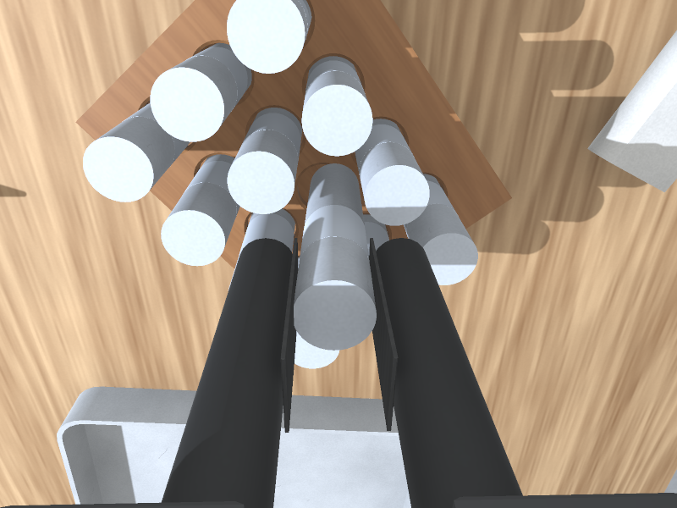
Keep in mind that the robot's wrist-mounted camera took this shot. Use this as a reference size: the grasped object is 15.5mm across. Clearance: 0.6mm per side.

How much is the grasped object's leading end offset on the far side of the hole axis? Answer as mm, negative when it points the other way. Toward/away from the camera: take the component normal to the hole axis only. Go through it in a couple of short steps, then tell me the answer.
Tip at [334, 186], hole at [323, 189]
Gap along the axis ≈ 1.5 mm
Pushed straight in, it lands at [334, 184]
Its miss has a component of 5.1 px to the near side
Scale that way ≈ 2.9 px/mm
Offset = 5.1 / 2.9 = 1.8 mm
Final answer: -1.8
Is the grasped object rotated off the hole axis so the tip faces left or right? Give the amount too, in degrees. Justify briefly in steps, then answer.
Tip at [334, 186]
50 mm back along its center line: [334, 258]
If it were straight, that would be at [339, 266]
The difference has a component of 4.8 px left
At about 4.39 px/mm, that's 4.8 / 4.39 = 1.1 mm
Its rear end leans asin(1.1 / 50) = 1° that way, so its tip points right
Final answer: 1° right
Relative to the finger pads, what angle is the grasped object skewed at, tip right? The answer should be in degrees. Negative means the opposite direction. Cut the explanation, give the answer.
1
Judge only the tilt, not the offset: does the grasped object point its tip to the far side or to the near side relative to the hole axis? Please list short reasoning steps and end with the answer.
If it were straight, the grasped object would be seen about 21° from end-on
It's seen about 19° from end-on
Its rear end leans 21 - 19 = 2° to the near side, so its tip points to the far side
Final answer: Far side
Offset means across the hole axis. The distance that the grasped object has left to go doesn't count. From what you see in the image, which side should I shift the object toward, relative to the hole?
The left
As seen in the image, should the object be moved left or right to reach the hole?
Left
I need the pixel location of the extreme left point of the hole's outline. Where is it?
[297, 190]
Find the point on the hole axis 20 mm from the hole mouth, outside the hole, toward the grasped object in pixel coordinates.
[323, 215]
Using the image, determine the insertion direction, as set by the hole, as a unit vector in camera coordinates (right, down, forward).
[-0.03, -0.49, 0.87]
